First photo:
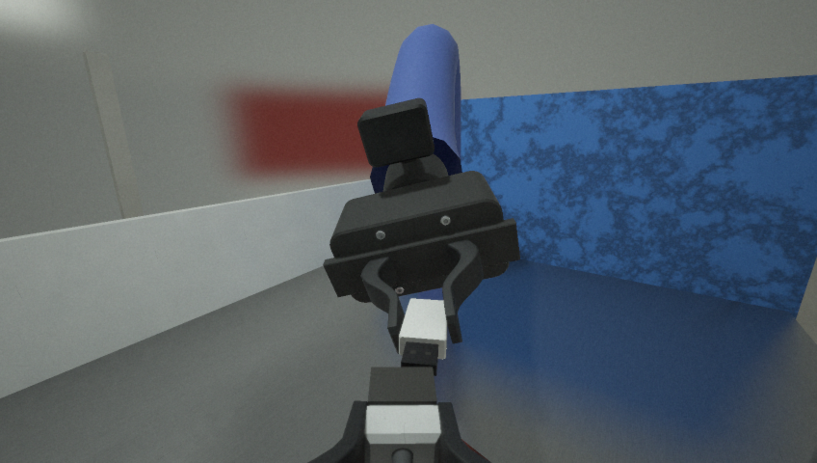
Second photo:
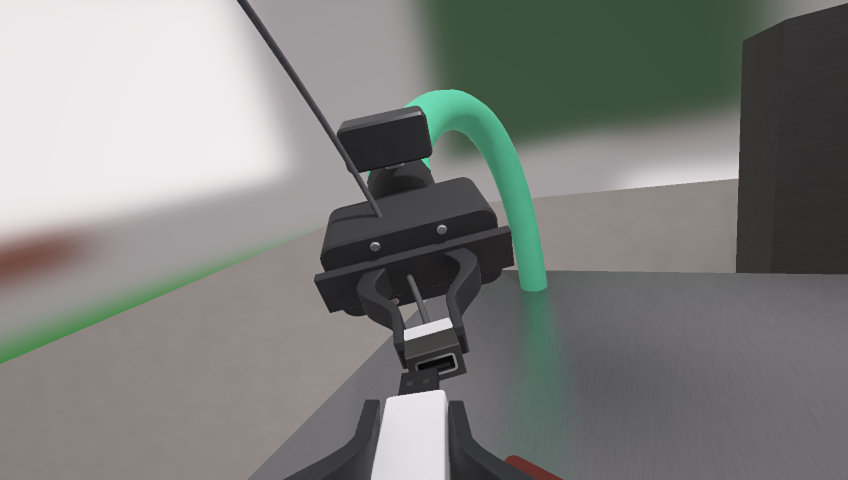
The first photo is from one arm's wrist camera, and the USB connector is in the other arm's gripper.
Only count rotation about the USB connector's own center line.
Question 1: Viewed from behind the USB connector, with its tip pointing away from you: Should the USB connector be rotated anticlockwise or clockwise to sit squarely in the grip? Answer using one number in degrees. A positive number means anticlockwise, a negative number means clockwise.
-14
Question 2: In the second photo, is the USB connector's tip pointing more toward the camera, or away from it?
Away
